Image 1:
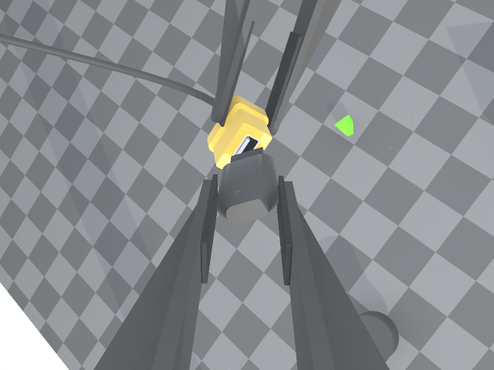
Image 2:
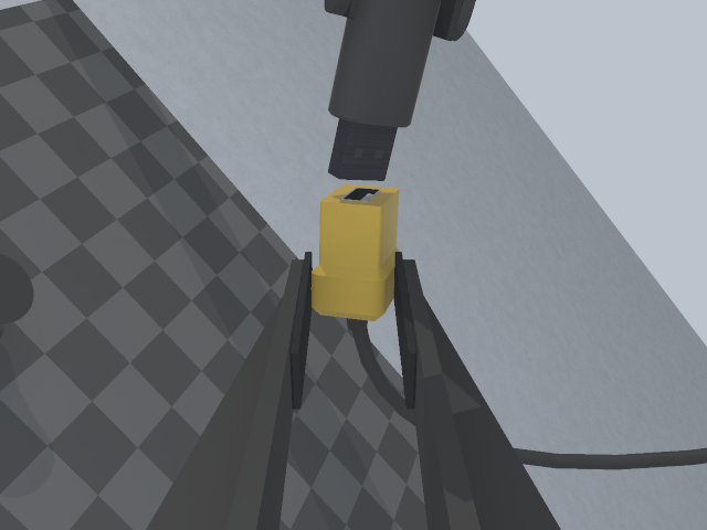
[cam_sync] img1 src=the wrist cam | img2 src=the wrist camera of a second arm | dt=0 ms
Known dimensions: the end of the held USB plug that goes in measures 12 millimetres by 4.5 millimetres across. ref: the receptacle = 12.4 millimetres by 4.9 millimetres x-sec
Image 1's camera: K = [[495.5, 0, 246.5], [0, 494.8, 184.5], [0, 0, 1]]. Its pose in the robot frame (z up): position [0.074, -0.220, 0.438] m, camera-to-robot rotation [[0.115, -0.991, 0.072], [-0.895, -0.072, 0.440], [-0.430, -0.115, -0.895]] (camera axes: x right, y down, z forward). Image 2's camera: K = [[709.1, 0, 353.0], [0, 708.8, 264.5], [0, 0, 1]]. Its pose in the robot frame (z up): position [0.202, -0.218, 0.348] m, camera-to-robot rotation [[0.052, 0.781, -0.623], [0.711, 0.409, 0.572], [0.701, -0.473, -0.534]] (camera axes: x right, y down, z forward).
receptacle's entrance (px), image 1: (243, 151)
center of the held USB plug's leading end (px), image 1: (248, 156)
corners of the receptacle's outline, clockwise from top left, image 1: (247, 135), (258, 141), (240, 167), (229, 162)
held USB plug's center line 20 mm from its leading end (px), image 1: (248, 179)
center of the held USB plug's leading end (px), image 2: (356, 177)
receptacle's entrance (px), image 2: (361, 194)
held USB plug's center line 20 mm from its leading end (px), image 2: (378, 79)
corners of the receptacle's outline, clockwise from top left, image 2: (342, 199), (357, 187), (379, 189), (366, 201)
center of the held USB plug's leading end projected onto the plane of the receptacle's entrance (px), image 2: (355, 194)
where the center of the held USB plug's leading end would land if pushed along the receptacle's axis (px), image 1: (247, 152)
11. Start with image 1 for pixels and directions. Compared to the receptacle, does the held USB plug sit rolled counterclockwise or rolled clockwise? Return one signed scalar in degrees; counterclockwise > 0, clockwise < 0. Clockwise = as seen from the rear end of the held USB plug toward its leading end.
-40
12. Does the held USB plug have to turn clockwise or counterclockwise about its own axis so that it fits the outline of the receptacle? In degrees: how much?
40° counterclockwise
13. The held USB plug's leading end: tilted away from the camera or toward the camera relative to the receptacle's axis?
away
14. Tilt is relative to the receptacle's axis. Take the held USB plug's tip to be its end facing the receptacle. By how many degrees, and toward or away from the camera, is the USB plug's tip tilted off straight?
9 degrees, away from the camera.
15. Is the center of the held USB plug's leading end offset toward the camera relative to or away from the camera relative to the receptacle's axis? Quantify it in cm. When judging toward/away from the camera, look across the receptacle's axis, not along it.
0.06 cm away
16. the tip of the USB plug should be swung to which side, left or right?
left
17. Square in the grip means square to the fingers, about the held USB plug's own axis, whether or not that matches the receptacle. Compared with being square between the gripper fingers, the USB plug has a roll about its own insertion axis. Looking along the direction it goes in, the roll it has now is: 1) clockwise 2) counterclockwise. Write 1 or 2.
2
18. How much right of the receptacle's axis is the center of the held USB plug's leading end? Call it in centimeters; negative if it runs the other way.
0.11
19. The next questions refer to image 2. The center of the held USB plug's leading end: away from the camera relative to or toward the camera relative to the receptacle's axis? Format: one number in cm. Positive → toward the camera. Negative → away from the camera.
0.01
